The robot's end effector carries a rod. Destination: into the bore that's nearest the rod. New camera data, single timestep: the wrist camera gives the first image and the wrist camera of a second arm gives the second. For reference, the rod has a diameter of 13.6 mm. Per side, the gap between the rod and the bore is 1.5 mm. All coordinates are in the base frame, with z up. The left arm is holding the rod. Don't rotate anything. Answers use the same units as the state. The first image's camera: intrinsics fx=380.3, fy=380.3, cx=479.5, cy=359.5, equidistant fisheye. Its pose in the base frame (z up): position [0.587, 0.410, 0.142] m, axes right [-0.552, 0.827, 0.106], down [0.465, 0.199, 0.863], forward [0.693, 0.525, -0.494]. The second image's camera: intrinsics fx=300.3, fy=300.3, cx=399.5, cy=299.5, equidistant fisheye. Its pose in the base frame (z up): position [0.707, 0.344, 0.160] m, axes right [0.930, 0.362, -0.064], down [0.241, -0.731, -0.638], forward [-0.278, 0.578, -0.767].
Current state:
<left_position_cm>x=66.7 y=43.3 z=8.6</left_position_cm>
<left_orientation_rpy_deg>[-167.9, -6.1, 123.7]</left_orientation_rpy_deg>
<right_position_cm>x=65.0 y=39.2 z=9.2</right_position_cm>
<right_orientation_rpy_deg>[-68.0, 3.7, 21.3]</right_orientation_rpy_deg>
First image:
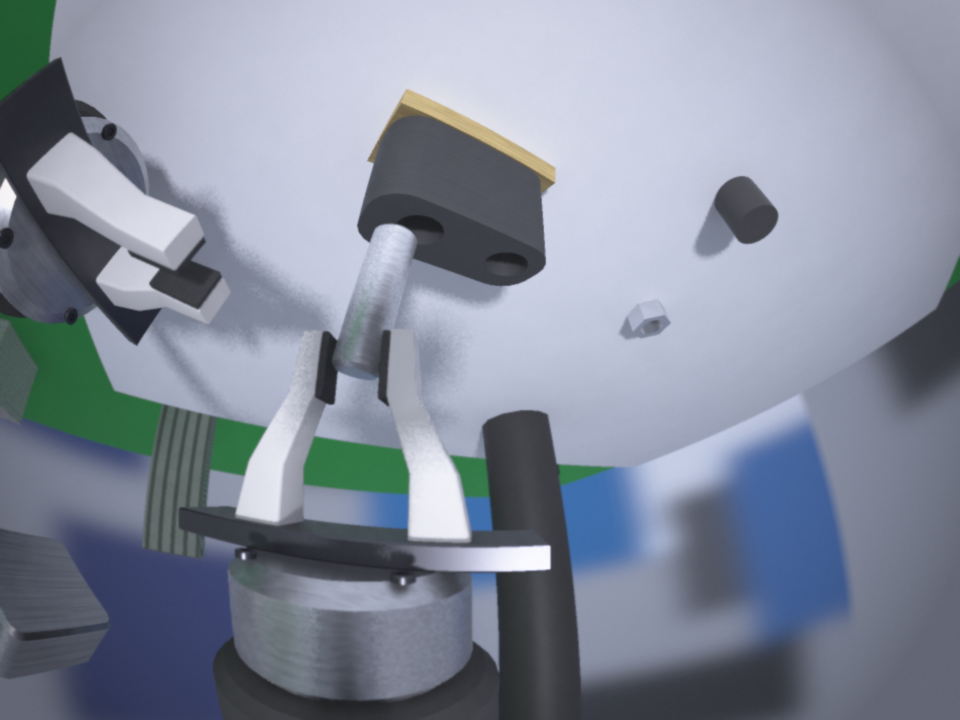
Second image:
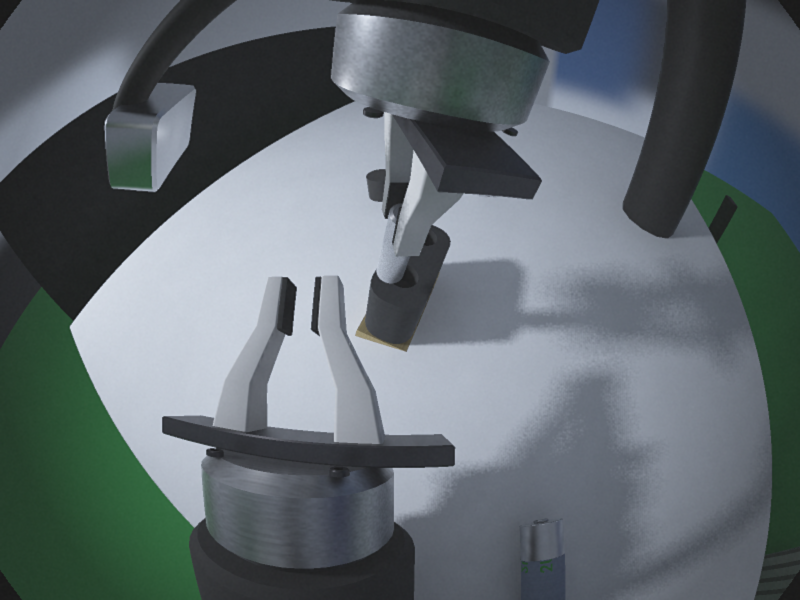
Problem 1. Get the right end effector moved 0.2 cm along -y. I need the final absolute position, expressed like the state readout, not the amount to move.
x=65.0 y=39.0 z=9.2
